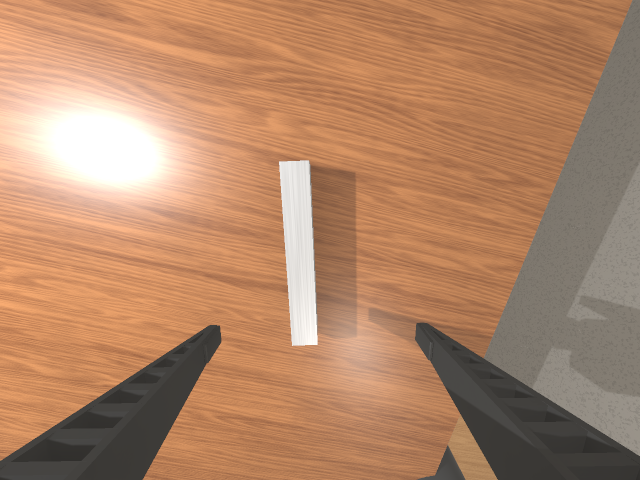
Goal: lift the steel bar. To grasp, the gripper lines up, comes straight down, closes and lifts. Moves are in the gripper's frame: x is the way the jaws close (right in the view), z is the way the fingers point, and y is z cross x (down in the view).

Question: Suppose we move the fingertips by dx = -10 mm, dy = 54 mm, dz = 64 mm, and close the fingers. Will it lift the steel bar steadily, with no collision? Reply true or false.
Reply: false
